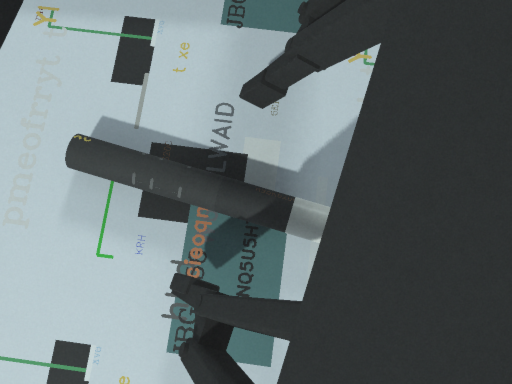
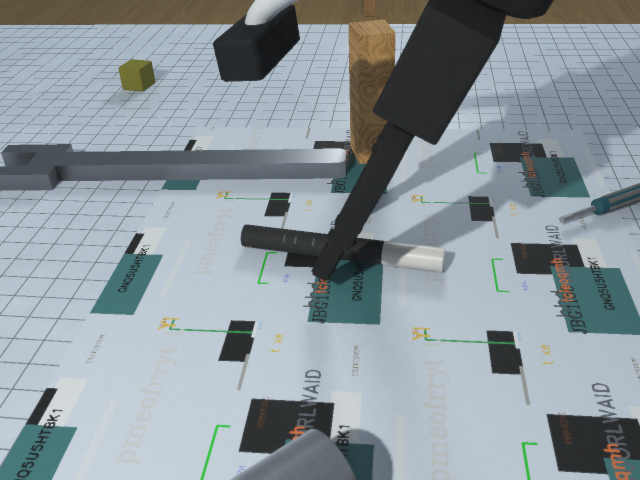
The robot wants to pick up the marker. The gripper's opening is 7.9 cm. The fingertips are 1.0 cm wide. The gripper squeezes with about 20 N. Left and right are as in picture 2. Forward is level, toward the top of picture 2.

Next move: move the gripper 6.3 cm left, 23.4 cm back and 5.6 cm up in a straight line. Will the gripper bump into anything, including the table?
No
